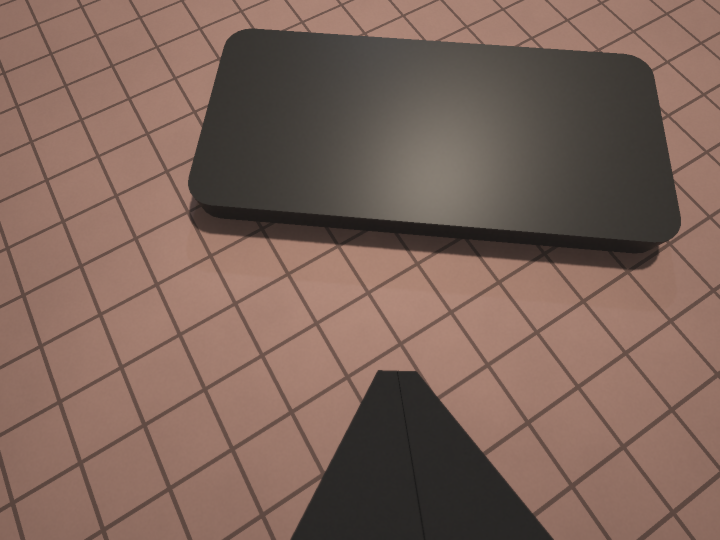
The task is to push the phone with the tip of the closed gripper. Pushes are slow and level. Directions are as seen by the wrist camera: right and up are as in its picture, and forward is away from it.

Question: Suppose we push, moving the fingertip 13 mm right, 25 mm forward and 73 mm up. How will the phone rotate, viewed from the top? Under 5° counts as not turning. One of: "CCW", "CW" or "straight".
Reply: straight

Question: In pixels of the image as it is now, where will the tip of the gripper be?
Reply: (427, 159)

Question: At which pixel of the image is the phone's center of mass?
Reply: (430, 132)
